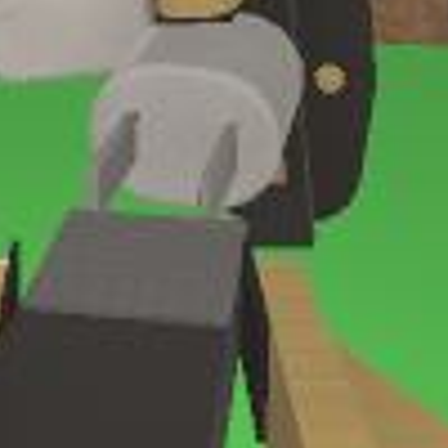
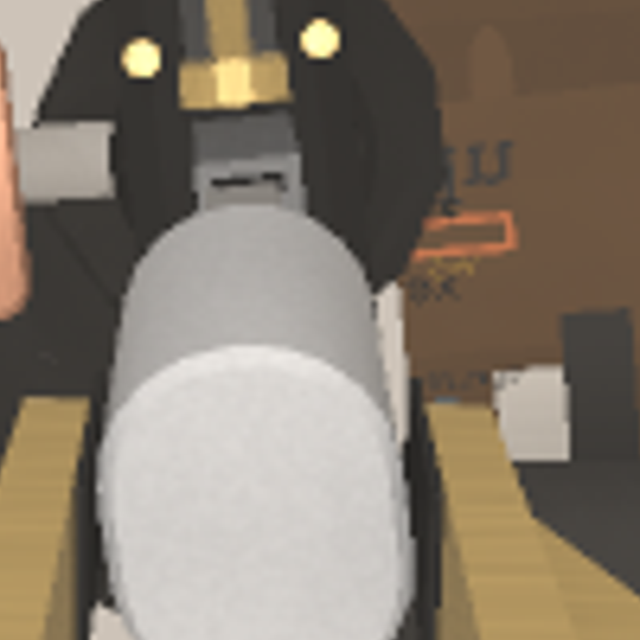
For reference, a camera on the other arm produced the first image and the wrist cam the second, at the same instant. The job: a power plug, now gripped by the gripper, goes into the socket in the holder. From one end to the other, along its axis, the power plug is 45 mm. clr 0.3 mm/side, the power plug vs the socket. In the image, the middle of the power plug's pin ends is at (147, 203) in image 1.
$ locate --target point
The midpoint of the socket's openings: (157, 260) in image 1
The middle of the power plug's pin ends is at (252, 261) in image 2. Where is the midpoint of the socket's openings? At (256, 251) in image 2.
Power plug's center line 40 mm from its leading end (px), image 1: (212, 83)
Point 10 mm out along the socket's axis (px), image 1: (170, 219)
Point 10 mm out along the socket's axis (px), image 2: (260, 283)
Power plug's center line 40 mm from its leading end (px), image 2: (255, 493)
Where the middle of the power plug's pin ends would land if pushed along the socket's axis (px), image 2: (248, 221)
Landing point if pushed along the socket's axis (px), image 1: (127, 254)
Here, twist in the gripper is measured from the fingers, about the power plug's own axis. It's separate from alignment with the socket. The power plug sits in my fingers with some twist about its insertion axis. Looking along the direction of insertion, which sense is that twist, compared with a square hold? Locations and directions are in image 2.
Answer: Counterclockwise
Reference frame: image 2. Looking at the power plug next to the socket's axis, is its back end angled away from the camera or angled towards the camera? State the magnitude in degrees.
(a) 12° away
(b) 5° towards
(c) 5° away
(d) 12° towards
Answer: c
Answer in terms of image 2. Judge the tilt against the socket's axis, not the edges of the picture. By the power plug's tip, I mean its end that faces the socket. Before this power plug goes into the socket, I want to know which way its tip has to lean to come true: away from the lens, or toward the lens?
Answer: Away from the lens
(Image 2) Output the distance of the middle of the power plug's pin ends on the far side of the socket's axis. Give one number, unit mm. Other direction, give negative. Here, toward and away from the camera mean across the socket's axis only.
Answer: -2.9
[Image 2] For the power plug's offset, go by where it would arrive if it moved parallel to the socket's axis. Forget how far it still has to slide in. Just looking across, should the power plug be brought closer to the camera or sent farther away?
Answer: farther away
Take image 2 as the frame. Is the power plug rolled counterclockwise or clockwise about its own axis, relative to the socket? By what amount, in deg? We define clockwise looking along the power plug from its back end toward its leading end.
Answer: Counterclockwise, 1°
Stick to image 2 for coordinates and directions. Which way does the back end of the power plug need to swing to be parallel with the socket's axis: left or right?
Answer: Right
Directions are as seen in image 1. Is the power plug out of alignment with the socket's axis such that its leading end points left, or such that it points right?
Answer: Left
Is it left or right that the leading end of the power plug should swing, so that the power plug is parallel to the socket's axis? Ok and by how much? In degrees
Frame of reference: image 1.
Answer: Right, 4°
